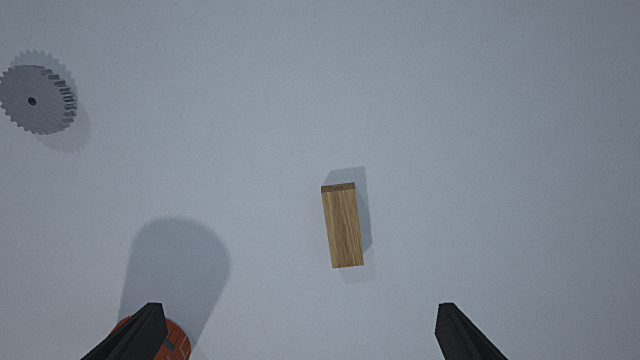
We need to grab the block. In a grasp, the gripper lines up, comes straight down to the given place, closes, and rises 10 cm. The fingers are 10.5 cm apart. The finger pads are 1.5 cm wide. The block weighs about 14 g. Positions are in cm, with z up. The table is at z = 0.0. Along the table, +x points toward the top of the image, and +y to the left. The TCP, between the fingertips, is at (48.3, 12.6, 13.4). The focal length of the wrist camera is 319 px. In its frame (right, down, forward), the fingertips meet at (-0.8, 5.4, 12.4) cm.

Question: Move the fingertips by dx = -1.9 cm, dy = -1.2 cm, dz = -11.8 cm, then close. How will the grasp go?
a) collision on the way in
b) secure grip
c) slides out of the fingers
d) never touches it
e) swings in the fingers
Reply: d

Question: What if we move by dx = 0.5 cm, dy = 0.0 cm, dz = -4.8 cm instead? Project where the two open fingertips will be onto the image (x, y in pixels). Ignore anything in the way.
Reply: (206, 242) and (407, 242)

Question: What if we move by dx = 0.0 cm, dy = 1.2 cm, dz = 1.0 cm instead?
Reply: (119, 338) and (411, 339)

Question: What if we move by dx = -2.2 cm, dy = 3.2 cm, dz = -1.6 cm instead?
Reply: (120, 329) and (347, 330)
